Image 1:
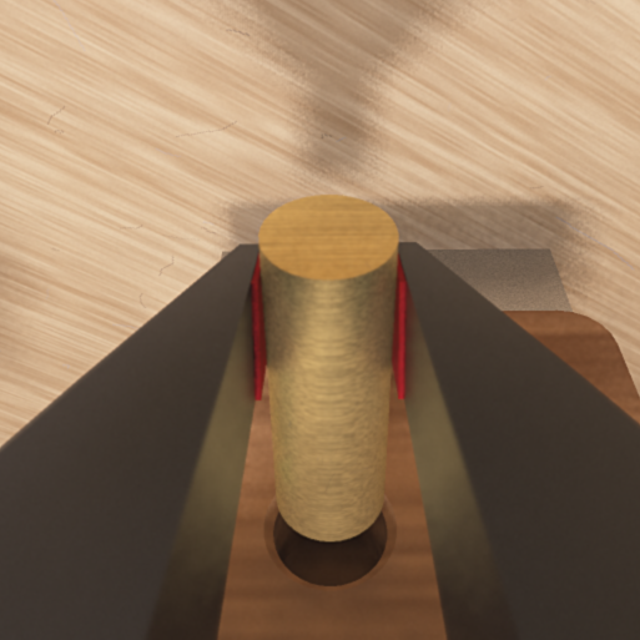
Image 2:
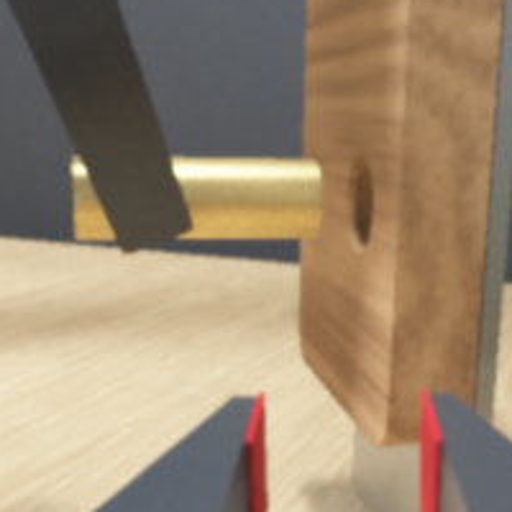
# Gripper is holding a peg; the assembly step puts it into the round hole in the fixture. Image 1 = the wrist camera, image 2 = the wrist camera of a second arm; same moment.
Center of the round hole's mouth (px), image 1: (330, 525)
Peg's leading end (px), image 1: (330, 491)
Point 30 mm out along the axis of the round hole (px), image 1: (329, 402)
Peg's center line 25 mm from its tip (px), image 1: (329, 379)
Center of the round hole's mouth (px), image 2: (359, 203)
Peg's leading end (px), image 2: (312, 198)
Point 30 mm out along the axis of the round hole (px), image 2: (224, 202)
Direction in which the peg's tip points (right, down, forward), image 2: [0.97, -0.03, 0.25]
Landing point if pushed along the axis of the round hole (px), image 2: (359, 199)
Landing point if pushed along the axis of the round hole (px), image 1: (330, 530)
